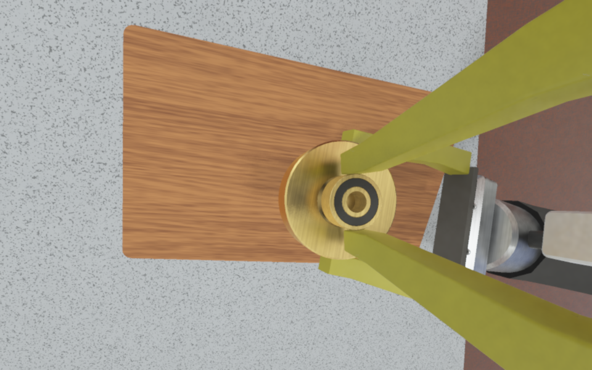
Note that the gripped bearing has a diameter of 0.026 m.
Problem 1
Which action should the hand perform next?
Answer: It's lined up and straight, so slide it straight in.

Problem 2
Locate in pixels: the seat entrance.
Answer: (341, 201)

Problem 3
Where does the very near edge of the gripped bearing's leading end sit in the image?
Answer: (321, 200)

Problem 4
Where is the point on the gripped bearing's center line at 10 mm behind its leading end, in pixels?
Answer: (354, 201)

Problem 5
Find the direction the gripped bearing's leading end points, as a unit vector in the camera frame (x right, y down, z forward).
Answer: [-0.22, 0.03, 0.97]

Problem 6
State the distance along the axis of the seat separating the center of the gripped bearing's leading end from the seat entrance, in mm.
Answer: 5 mm

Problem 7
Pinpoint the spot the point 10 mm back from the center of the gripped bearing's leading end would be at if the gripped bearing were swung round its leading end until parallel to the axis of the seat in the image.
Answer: (354, 201)

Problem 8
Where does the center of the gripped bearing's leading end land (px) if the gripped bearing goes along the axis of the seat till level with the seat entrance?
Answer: (342, 201)
